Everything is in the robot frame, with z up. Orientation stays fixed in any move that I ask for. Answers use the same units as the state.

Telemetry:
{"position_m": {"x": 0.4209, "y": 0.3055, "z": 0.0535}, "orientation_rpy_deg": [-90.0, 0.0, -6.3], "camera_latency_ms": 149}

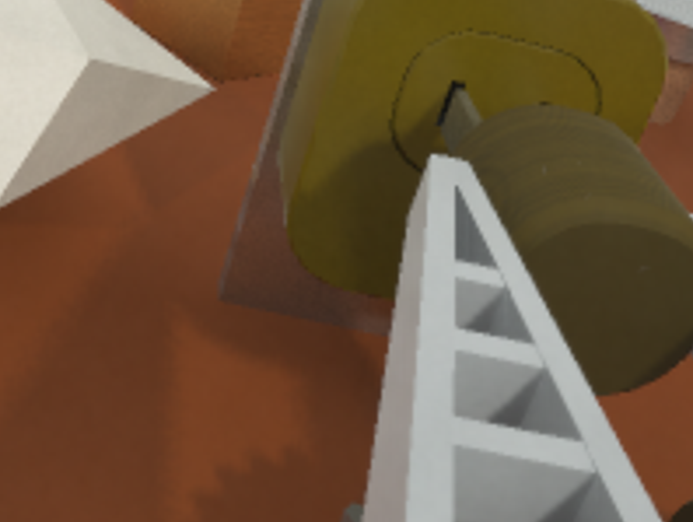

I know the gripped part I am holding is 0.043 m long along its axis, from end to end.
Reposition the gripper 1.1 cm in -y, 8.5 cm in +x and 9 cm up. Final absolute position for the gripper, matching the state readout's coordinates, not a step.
{"x": 0.5059, "y": 0.2945, "z": 0.1435}
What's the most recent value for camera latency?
149 ms
